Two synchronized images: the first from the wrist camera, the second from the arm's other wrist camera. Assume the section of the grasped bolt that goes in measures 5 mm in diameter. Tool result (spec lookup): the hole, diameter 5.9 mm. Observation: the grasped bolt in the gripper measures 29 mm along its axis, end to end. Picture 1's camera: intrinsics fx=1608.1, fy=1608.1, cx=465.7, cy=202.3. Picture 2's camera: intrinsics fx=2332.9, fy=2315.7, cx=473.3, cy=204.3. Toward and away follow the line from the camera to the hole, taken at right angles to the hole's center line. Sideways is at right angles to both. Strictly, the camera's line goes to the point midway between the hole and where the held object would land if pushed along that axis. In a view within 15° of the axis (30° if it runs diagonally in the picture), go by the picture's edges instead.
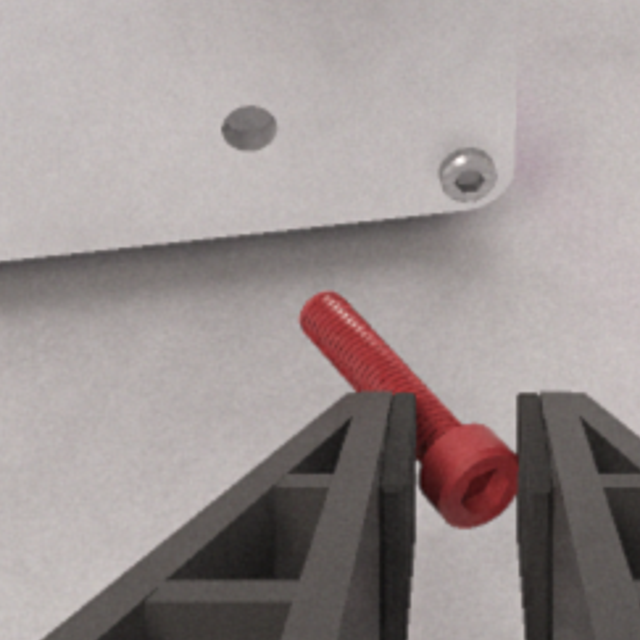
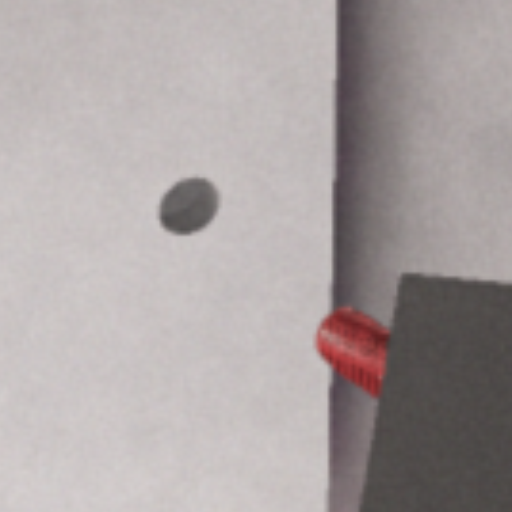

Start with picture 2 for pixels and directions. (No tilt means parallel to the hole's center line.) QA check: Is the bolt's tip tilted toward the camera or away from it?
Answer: The tip is tilted 21° away from the camera.
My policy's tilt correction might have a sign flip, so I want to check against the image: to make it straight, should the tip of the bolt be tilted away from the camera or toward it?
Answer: The tip should be tilted toward the camera.
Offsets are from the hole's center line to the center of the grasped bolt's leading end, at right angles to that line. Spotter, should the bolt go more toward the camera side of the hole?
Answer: No
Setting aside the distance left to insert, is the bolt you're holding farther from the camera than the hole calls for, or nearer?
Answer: Nearer
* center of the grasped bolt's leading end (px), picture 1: [321, 313]
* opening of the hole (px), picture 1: [249, 128]
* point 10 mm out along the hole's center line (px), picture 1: [256, 184]
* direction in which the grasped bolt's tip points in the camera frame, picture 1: [-0.51, -0.43, 0.75]
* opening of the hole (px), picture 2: [189, 206]
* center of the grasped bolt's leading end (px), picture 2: [344, 337]
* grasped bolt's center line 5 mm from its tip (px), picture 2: [364, 351]
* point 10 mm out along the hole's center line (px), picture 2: [234, 261]
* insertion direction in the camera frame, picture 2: [-0.47, -0.48, 0.74]
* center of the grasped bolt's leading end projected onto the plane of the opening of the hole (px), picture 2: [195, 160]
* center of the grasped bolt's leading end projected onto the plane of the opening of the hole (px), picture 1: [293, 129]
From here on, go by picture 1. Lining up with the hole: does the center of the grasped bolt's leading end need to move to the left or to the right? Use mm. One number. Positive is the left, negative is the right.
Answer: 4.6
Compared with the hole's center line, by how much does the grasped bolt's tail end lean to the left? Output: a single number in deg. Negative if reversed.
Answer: -21
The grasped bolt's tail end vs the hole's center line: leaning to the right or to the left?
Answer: right
